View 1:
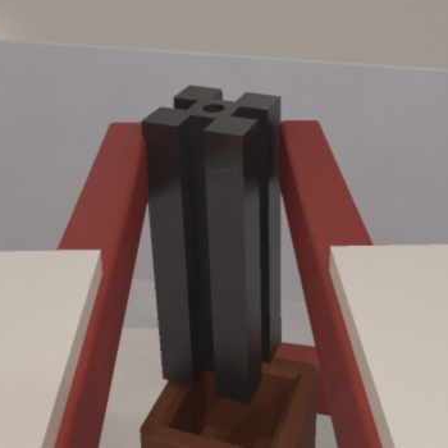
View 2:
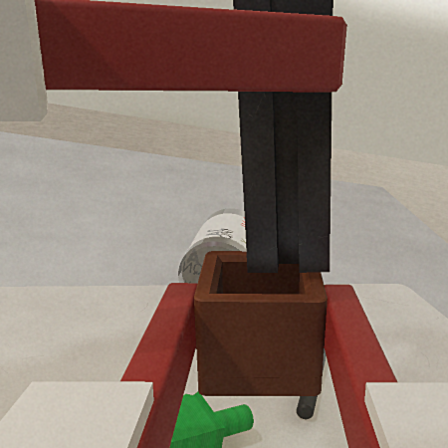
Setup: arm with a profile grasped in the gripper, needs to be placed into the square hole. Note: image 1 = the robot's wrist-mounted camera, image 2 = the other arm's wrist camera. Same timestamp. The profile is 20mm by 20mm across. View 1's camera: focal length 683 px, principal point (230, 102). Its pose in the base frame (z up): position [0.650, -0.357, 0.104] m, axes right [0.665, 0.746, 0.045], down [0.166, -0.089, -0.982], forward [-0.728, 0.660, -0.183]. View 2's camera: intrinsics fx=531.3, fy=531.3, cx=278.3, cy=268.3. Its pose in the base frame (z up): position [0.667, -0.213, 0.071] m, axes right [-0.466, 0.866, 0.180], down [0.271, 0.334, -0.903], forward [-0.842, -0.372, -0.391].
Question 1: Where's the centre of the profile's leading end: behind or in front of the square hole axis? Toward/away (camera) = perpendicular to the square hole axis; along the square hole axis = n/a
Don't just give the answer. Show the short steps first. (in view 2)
View 2: leading end at (289, 257), square hole at (261, 273)
View 1: leading end at (223, 359), square hole at (233, 397)
Let g be the gap along the axis, d the offset away from view 2's camera, and s the offset to the right in view 2
s ≈ 7.3 mm
In view 2 it looks 4.2 mm out along the axis: 0.91 g + 0.4 d - 0.01 s = 4.2
In view 1 it looks -2.1 mm across the axis (right is positive): -0.94 d + 0.35 s = -2.1
Solving: g = 2.5 mm, d = 5.0 mm
So: behind

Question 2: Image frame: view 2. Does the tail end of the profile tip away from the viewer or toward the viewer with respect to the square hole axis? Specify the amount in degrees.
0°

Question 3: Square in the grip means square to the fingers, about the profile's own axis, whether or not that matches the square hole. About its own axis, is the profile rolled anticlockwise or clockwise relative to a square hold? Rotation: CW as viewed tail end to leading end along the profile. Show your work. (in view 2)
Across its leading end, its midline runs from (251, 257) to (328, 256)
Square in the fingers, that would run from (253, 263) to (324, 251)
So it's rolled about 25° clockwise
So: clockwise

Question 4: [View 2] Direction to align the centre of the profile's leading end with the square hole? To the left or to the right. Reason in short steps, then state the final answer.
Leading end at (289, 257), square hole at (261, 273)
Gap along the axis ≈ 2.5 mm
Pushed straight in, it lands at (289, 265)
Its miss has a component of 28.2 px to the right
Scale that way ≈ 3.88 px/mm
Offset = 28.2 / 3.88 = 7.3 mm
So: left

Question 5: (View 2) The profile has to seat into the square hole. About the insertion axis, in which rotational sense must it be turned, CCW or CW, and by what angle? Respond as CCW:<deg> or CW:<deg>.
CCW:5

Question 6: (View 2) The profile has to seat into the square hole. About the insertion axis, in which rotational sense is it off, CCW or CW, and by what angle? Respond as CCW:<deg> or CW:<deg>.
CW:5

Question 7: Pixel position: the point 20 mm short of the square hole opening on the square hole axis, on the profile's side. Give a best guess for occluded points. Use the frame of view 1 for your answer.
(232, 317)

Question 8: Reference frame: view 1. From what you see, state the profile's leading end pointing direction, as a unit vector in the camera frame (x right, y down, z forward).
[0.03, 0.93, 0.37]

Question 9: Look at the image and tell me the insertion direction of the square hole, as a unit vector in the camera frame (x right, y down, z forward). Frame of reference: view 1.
[0.01, 0.95, 0.33]

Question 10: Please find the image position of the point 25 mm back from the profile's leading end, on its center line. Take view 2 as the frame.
(288, 161)

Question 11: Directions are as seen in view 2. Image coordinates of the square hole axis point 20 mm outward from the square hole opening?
(261, 196)

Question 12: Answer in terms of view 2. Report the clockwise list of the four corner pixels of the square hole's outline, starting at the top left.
(222, 256), (300, 257), (306, 291), (215, 290)

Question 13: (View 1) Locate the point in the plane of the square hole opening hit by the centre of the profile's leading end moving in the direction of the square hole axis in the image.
(224, 369)
